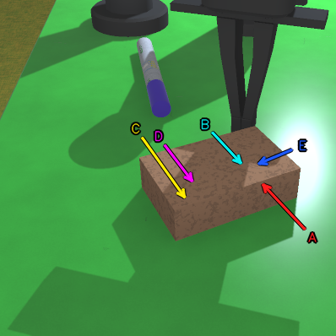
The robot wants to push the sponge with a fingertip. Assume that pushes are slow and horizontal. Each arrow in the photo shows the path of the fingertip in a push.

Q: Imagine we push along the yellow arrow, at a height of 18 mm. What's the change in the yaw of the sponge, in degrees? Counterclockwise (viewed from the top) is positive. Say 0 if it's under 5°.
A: 44
